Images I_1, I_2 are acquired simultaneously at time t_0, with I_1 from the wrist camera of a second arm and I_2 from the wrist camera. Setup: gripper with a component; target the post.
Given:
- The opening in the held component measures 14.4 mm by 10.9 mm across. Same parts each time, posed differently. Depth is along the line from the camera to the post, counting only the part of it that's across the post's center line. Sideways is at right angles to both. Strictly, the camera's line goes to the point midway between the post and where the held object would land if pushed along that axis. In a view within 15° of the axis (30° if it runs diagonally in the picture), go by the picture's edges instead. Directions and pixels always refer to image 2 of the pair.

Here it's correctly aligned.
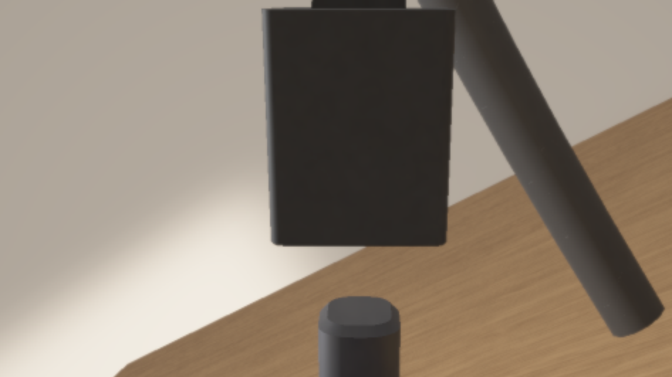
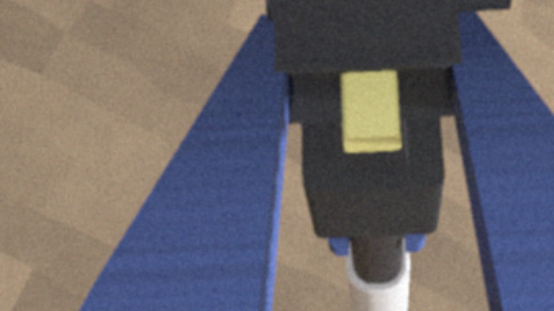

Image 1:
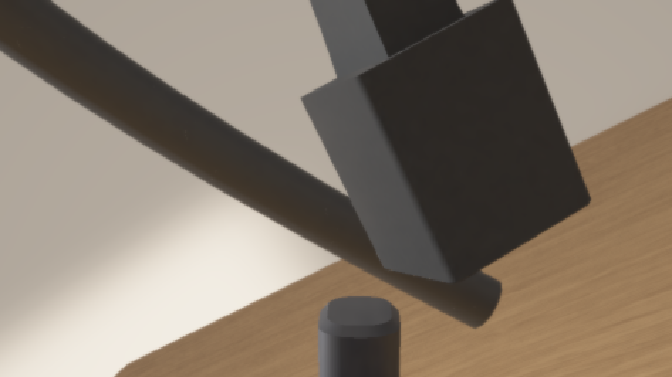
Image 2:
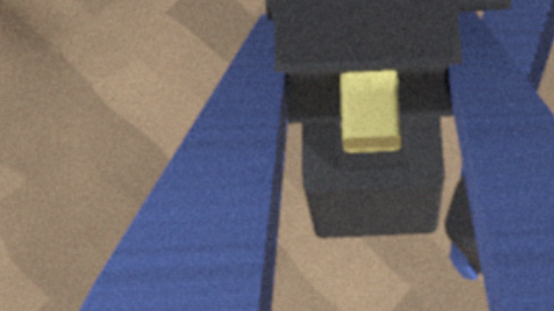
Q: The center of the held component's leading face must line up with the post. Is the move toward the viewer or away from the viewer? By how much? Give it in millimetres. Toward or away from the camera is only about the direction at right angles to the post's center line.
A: Toward, 12.3 mm
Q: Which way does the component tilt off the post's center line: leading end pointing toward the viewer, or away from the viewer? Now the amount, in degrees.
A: Away, 23°
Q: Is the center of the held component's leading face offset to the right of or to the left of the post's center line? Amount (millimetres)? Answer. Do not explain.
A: Left, 8.5 mm
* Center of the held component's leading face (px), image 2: (373, 166)

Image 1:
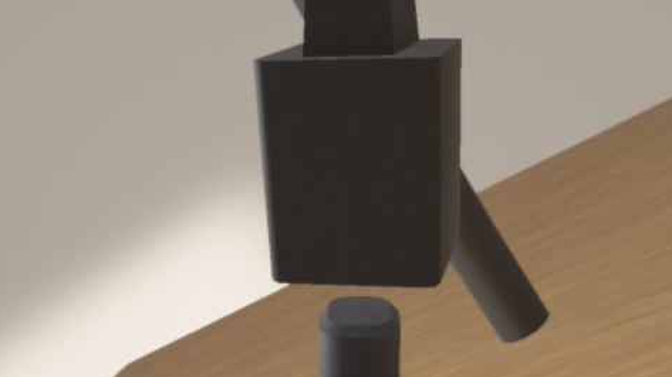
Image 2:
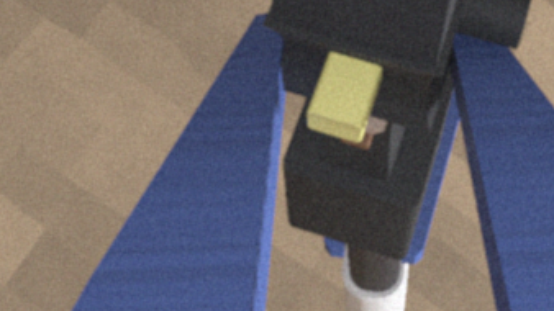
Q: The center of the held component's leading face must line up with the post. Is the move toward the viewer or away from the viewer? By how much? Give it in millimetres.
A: Toward, 0.2 mm
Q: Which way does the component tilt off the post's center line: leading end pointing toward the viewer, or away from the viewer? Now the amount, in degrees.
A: Toward, 2°
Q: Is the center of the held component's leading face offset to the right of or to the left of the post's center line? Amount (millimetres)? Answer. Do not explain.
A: Left, 1.6 mm
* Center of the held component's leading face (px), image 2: (366, 177)
